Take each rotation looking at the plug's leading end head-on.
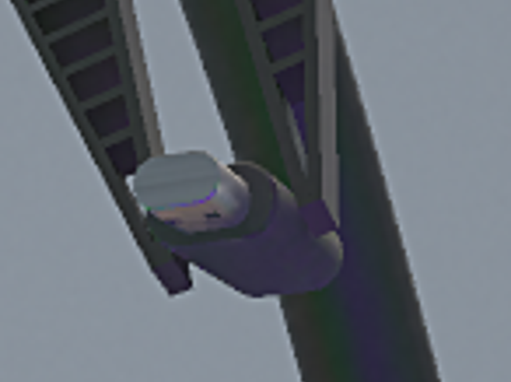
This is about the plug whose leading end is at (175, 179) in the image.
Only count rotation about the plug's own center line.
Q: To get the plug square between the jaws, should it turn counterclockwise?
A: yes

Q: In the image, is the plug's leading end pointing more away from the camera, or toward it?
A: toward

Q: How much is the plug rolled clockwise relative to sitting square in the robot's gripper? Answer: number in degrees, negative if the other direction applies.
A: 16
